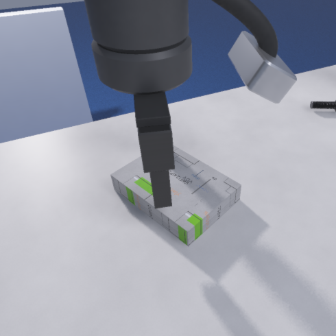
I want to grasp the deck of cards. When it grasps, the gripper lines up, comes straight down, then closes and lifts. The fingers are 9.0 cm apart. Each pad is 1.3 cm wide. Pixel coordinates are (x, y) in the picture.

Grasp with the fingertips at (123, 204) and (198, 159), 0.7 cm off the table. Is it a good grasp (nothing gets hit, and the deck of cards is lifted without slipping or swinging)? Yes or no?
Yes
